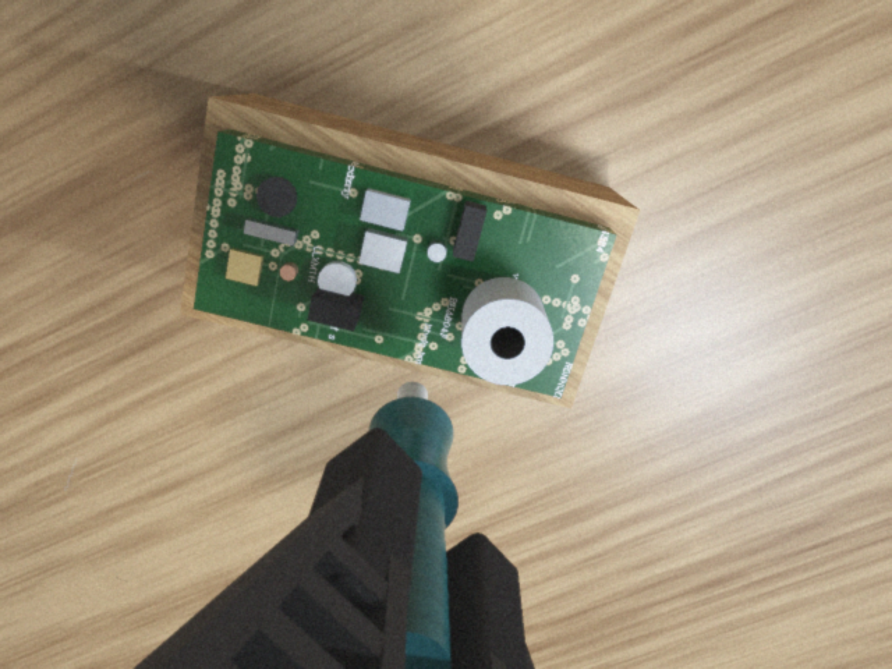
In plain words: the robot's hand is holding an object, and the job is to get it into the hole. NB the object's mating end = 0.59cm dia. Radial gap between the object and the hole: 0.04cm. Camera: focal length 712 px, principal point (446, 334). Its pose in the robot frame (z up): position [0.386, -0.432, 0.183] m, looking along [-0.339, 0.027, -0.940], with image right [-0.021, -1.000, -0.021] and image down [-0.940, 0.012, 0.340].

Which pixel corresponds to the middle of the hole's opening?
(507, 343)

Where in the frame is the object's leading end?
(412, 394)

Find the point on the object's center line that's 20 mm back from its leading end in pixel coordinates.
(410, 451)

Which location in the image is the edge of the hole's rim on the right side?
(525, 343)

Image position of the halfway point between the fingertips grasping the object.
(424, 520)

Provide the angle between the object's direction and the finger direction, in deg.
3.8°

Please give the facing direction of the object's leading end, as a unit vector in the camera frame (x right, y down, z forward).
[-0.03, -0.39, 0.92]

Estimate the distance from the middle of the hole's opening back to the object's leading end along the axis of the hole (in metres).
0.0027 m

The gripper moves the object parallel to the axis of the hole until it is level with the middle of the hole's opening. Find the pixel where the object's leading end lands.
(413, 388)

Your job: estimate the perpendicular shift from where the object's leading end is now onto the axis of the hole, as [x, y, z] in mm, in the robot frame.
[9.2, -18.2, 0.0]

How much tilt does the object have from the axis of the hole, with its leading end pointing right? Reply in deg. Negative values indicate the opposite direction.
-2.8

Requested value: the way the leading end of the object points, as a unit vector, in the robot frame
[0.06, 0.05, -1.00]

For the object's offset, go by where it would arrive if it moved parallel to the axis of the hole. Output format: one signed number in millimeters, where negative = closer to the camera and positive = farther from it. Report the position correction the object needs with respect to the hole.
-9.6

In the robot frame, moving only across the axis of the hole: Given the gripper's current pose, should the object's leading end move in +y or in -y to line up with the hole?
-y

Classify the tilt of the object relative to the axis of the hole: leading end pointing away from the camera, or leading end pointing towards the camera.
Towards

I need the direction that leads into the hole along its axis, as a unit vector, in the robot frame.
[0.00, 0.00, -1.00]
